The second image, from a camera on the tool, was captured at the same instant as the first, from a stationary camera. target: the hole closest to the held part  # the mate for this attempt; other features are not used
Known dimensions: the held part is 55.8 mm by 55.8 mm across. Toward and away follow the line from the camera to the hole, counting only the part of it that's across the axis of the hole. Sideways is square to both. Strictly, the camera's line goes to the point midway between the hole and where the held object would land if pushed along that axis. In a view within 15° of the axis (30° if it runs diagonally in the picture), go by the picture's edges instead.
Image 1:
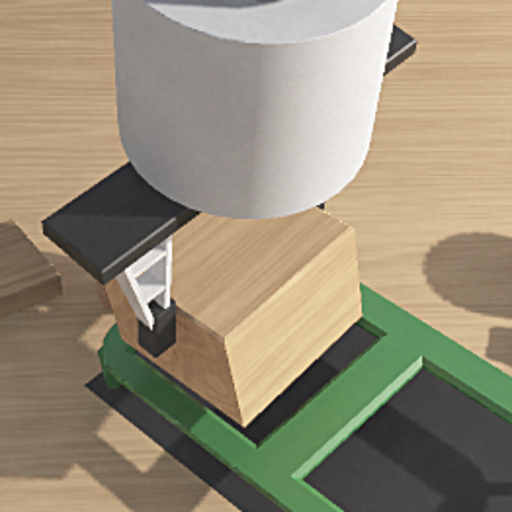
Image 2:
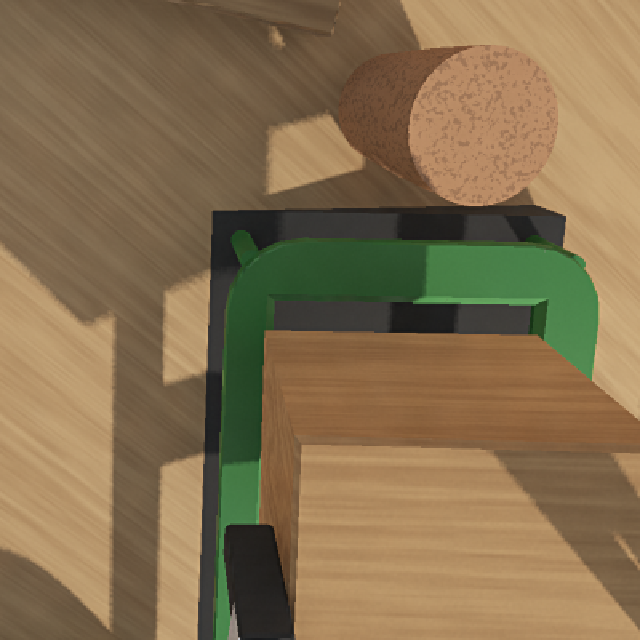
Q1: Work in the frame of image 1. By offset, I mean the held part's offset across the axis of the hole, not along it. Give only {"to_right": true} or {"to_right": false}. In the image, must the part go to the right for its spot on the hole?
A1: {"to_right": true}
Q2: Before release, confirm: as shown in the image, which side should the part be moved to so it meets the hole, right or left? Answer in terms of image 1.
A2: Right
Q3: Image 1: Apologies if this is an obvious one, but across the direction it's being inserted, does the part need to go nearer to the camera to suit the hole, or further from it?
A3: further
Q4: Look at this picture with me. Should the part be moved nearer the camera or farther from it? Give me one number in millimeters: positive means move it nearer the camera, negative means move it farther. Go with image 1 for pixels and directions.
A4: -3 mm
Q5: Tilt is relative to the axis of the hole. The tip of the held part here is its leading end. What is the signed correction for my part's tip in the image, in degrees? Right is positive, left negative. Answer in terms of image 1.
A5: -2°
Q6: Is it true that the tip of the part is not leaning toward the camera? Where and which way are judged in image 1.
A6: Yes
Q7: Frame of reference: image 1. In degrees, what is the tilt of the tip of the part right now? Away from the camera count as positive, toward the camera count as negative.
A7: +2°
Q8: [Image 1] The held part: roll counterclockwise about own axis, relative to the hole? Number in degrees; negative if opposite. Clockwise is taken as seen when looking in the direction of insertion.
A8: 1
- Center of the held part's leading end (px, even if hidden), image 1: [242, 329]
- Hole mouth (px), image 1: [256, 341]
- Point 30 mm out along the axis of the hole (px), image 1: [247, 280]
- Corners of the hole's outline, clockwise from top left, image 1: [132, 349], [256, 254], [379, 334], [256, 442]
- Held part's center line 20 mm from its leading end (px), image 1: [234, 289]
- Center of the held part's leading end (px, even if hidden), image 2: [391, 453]
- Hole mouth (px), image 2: [397, 427]
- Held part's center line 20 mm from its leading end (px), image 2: [421, 513]
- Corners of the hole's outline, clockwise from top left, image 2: [275, 302], [538, 307], [512, 544], [263, 540]
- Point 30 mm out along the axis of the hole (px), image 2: [452, 509]
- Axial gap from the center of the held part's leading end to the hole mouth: 0.011 m
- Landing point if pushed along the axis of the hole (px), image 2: [375, 427]
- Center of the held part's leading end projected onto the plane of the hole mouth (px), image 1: [245, 350]
